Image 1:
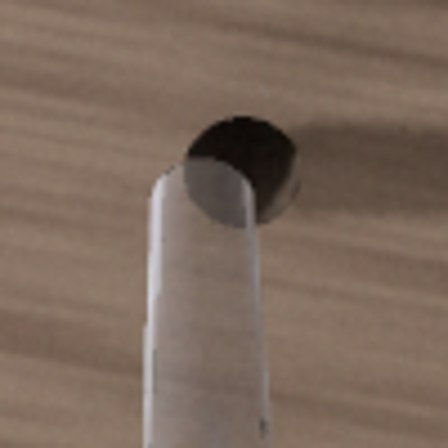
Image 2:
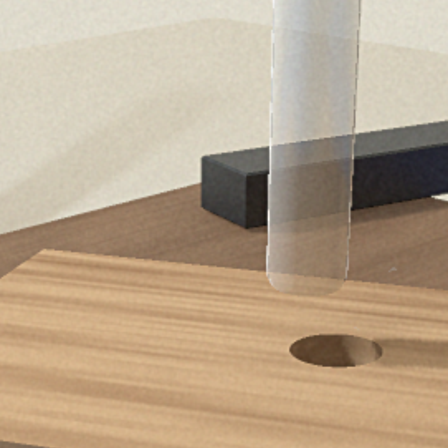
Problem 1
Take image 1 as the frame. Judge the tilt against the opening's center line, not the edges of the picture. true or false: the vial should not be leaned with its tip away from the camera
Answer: false

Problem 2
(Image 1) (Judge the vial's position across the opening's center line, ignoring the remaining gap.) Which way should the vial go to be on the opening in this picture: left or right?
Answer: right

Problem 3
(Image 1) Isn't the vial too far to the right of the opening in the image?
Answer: No
